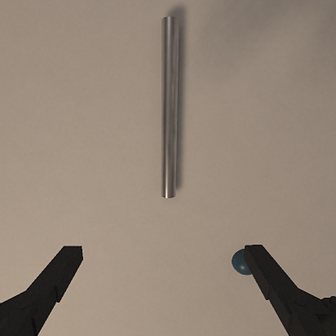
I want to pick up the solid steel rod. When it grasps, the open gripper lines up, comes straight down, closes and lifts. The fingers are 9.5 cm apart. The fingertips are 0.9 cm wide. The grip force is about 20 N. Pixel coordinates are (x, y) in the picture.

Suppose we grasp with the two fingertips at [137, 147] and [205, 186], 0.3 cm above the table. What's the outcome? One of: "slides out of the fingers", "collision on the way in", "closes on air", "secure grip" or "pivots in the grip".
pivots in the grip
